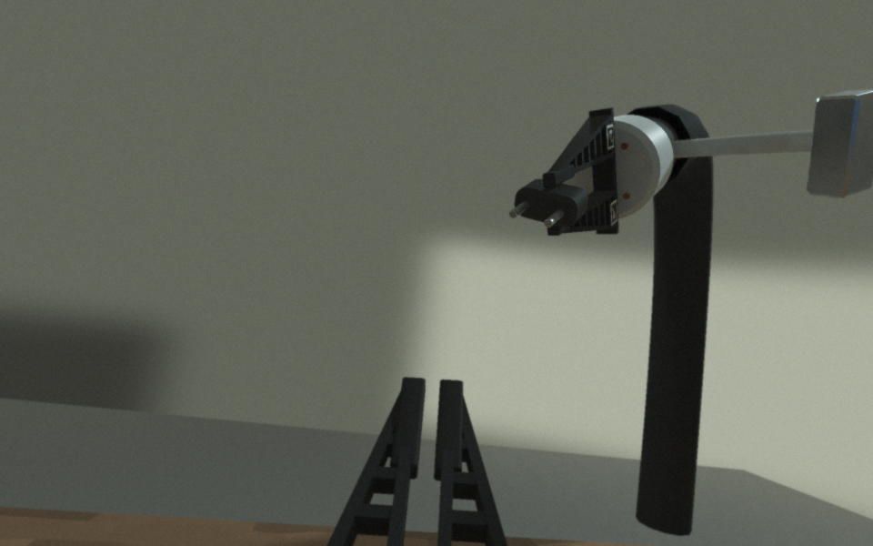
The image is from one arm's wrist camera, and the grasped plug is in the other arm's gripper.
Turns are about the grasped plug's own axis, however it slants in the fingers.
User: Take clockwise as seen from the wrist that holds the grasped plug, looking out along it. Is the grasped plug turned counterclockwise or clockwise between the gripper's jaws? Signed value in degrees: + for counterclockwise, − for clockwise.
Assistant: 16

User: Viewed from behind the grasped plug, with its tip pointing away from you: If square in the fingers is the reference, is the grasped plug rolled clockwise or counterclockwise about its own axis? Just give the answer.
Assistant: Counterclockwise
